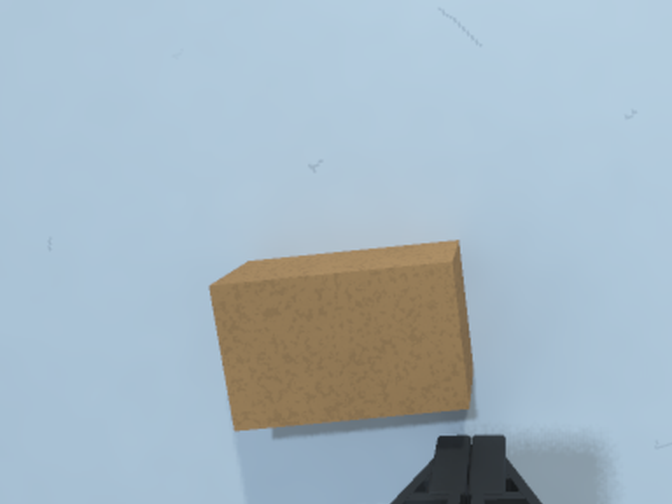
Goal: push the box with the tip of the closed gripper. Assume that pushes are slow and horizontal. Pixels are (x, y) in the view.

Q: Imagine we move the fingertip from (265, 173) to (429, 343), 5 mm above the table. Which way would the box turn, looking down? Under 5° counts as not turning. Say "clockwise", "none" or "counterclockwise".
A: clockwise
